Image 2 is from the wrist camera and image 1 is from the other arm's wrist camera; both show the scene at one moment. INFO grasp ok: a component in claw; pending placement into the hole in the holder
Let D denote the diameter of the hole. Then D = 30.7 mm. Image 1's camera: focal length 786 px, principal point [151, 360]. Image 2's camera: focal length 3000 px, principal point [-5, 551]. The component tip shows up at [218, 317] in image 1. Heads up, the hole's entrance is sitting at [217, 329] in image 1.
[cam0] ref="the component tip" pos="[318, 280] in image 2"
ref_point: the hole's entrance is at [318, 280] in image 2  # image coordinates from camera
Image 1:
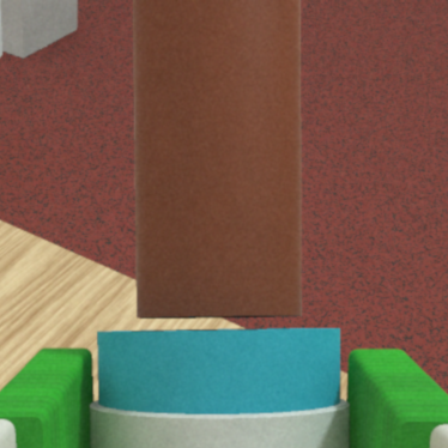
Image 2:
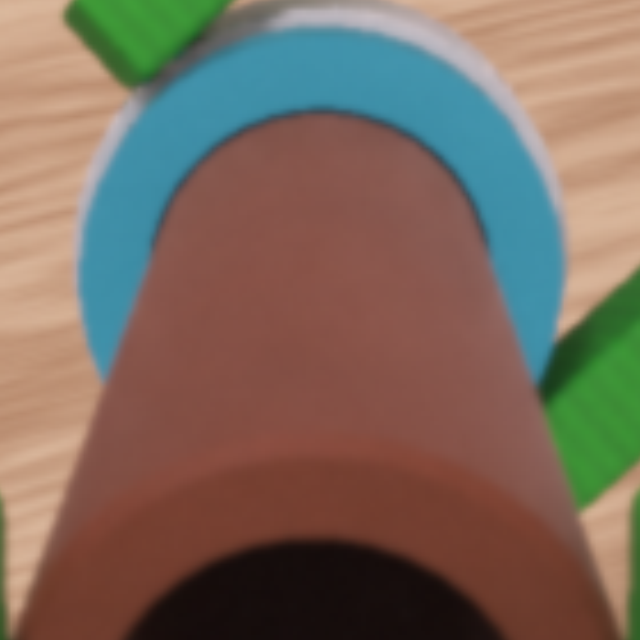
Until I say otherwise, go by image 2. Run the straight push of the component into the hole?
Yes. It's lined up and straight, so push it straight in.
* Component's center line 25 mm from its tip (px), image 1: [217, 176]
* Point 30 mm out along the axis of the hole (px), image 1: [215, 161]
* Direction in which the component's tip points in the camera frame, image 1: [0.01, 1.00, 0.04]
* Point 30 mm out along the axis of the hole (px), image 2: [319, 340]
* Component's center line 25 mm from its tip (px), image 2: [318, 330]
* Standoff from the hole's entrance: 2 mm
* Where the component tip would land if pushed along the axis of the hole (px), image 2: [318, 276]
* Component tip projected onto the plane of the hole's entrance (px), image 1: [218, 329]
